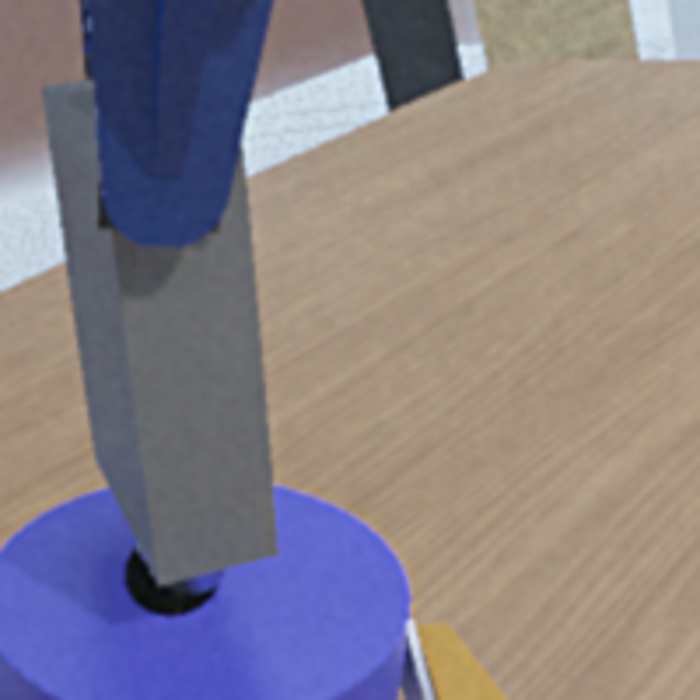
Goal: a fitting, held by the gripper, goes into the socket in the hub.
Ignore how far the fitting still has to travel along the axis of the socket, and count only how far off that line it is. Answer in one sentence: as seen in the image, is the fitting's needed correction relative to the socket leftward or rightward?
Its needed correction is leftward.
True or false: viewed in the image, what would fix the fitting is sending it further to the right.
False
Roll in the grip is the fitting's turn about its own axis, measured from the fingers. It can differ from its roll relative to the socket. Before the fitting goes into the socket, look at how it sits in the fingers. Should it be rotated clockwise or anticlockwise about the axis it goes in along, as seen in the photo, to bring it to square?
It should be rotated clockwise.
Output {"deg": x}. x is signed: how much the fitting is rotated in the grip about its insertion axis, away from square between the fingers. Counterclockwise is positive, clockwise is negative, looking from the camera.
{"deg": 9.9}
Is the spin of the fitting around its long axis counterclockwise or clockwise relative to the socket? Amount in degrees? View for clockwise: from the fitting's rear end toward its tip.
Counterclockwise, 16.7°
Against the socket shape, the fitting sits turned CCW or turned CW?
CCW
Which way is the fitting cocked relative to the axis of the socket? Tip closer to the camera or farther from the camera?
Closer
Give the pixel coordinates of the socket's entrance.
[172, 571]
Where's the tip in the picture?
[185, 562]
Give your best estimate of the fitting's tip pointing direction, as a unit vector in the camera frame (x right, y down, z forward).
[0.10, 0.94, 0.34]
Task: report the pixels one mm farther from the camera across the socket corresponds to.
3.9
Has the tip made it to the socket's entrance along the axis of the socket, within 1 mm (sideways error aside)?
Yes
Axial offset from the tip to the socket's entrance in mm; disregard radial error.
1 mm
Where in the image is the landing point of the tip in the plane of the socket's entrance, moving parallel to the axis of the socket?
[185, 567]
